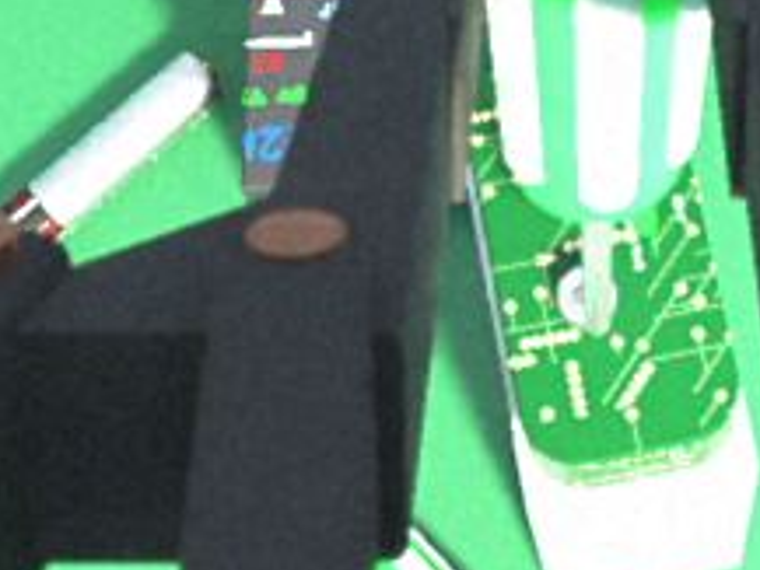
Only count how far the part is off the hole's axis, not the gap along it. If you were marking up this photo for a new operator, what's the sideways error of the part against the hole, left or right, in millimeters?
Right, 1.7 mm
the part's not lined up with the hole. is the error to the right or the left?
to the right
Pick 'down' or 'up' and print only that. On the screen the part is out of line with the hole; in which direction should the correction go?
up
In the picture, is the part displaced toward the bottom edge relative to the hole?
Yes
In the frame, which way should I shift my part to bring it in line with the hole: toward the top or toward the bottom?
top
